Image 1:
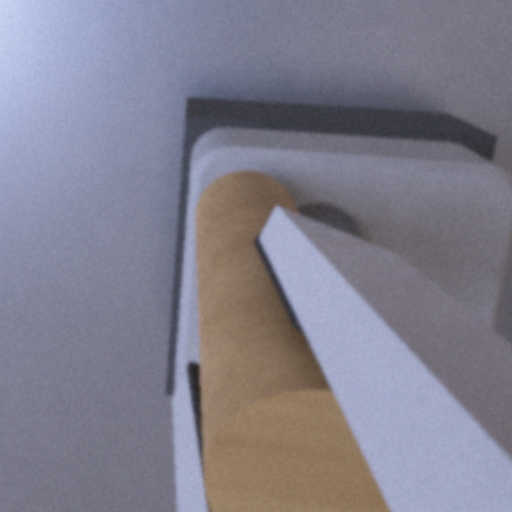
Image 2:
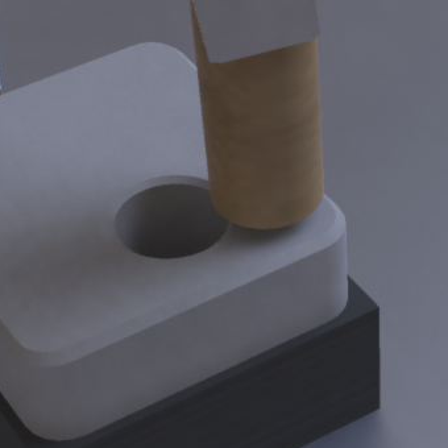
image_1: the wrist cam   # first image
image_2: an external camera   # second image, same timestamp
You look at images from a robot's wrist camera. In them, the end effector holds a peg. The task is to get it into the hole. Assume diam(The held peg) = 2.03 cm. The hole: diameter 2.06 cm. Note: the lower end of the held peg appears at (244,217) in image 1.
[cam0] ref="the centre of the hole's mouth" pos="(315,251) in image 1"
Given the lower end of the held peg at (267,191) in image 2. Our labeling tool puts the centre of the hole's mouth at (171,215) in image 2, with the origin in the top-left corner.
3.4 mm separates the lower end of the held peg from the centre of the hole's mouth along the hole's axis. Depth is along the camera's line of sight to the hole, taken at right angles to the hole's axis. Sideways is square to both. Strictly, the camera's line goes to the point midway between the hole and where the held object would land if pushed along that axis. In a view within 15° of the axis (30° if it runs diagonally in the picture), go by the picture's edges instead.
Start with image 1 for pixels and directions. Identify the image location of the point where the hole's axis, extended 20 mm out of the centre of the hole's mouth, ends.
(337,297)
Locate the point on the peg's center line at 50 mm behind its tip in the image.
(280,357)
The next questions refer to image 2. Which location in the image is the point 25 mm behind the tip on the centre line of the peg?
(258,77)
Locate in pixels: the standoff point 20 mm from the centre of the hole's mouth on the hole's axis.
(160,126)
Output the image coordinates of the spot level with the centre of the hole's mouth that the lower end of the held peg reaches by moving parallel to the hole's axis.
(268,205)
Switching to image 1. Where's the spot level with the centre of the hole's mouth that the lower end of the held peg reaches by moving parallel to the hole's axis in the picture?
(243,212)
